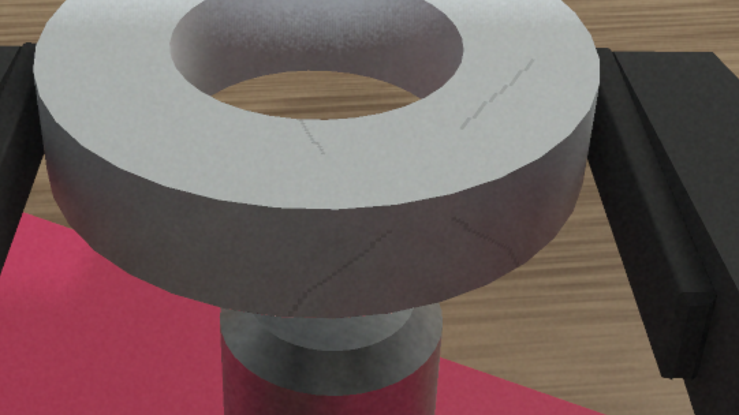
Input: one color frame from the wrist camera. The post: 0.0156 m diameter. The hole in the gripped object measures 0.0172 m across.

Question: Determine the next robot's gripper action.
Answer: Move the gripped object 1 mm right and 2 mm away from the camera. Then slide it straight on.

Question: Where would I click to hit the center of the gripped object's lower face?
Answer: (315, 141)

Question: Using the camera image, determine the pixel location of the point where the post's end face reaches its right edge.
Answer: (415, 293)

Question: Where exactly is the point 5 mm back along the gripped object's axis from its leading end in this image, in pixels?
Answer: (316, 71)

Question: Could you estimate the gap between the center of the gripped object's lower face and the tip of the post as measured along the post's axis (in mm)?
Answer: 14 mm

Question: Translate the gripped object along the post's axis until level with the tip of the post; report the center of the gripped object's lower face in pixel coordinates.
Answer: (313, 306)

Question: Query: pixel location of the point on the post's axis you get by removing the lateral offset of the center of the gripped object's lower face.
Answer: (334, 127)
